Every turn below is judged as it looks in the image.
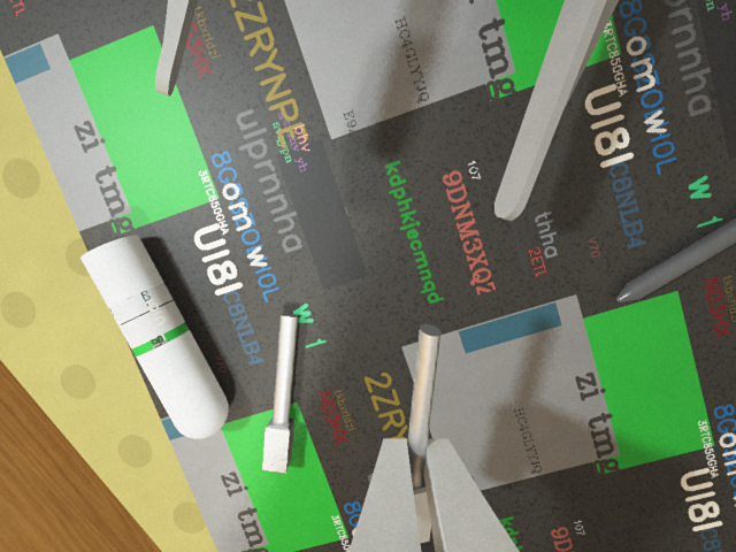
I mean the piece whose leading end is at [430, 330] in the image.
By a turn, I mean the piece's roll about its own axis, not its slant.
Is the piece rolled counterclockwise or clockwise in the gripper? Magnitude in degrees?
counterclockwise, 16.8 deg
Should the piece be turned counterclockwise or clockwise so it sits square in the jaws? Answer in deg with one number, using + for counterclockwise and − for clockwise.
-16.8
